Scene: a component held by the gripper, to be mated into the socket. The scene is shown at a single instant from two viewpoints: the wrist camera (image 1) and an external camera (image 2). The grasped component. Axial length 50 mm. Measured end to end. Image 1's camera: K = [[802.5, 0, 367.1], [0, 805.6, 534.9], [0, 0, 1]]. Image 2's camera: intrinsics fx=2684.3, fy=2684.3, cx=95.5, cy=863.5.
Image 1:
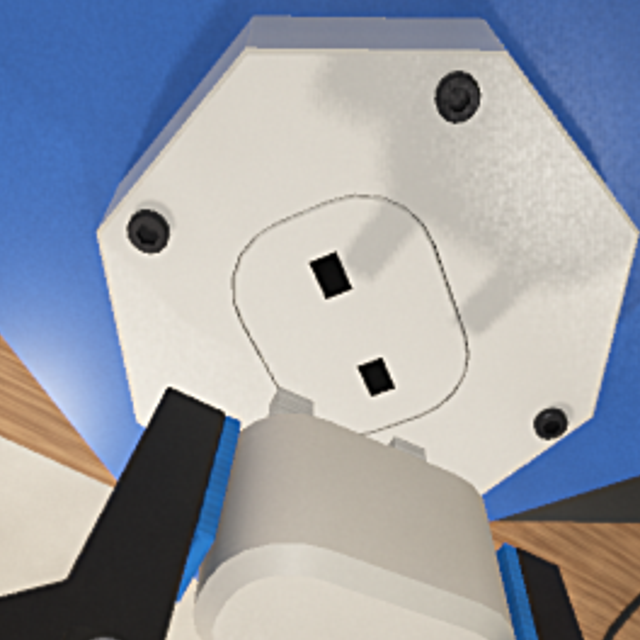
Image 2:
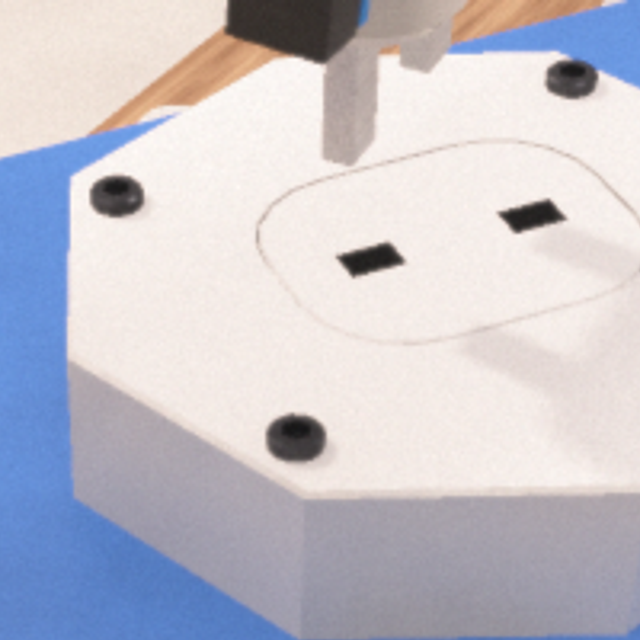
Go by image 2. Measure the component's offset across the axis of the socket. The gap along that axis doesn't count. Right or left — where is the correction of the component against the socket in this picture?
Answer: Right
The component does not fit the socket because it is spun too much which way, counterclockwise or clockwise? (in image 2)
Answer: counterclockwise
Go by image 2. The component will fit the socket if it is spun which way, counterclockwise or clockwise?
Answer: clockwise
